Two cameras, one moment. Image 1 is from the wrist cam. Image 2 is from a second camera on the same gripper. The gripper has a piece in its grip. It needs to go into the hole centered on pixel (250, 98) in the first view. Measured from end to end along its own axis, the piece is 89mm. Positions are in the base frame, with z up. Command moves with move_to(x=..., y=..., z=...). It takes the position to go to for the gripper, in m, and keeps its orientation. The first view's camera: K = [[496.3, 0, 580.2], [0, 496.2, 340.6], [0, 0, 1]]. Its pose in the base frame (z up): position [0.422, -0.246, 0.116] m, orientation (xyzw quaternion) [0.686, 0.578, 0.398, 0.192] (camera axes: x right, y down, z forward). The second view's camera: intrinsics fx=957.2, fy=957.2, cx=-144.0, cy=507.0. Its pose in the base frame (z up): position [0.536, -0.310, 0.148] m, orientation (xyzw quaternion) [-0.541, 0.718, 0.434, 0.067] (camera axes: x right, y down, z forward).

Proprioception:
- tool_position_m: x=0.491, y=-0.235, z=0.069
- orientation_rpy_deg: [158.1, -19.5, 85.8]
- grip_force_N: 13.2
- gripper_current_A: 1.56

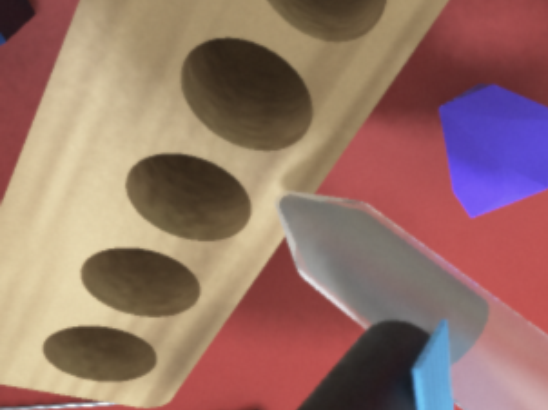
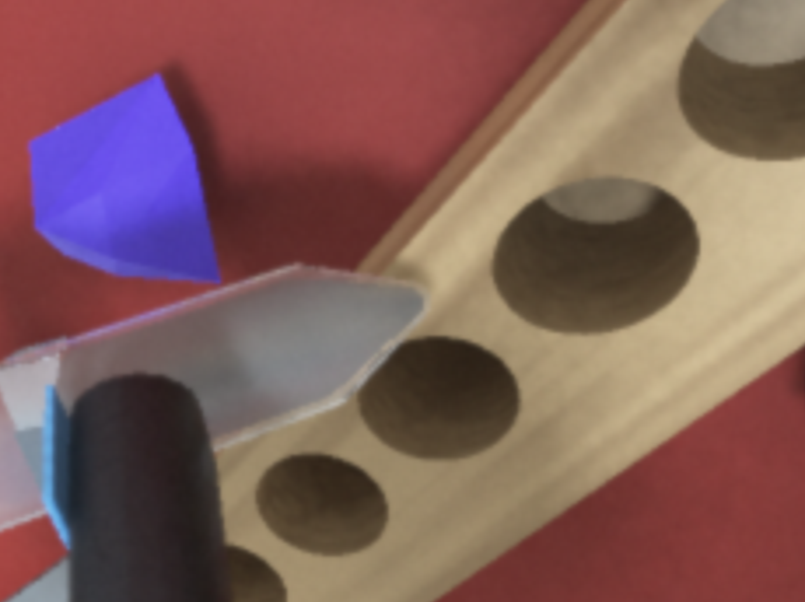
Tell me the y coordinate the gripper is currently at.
-0.235 m
